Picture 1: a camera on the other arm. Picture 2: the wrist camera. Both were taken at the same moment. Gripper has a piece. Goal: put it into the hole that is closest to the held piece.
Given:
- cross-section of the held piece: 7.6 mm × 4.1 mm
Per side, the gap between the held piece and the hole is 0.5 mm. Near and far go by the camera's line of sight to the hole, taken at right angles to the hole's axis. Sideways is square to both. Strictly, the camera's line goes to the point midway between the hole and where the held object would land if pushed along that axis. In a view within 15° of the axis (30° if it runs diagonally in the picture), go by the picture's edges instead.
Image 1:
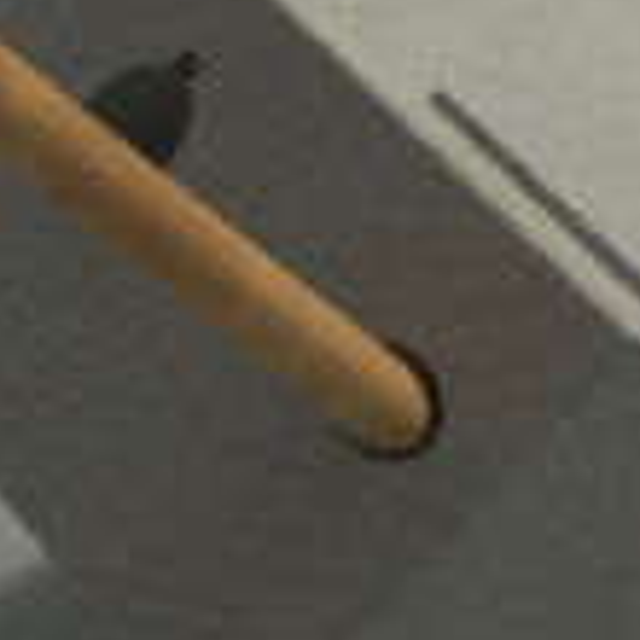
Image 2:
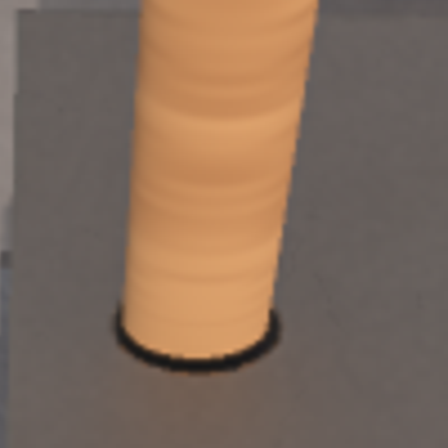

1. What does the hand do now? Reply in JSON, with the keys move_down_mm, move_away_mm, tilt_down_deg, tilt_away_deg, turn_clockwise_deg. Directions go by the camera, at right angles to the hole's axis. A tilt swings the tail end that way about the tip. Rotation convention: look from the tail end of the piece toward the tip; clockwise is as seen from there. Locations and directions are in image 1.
{"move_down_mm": -0.2, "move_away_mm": 0.1, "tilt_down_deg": 0, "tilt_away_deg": 0, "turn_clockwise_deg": 0}
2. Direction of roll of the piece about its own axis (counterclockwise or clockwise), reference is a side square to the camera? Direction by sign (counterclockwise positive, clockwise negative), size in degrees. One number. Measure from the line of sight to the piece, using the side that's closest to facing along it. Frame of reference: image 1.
-6
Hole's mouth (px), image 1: [383, 399]
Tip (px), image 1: [380, 401]
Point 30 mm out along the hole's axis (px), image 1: [6, 103]
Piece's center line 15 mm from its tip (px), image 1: [200, 260]
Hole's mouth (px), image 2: [196, 324]
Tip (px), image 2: [195, 320]
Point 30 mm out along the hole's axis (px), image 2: [222, 105]
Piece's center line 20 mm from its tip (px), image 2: [210, 180]
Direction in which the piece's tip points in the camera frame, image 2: [-0.01, 0.45, 0.89]
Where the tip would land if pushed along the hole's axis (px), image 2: [195, 321]
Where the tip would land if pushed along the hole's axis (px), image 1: [382, 402]
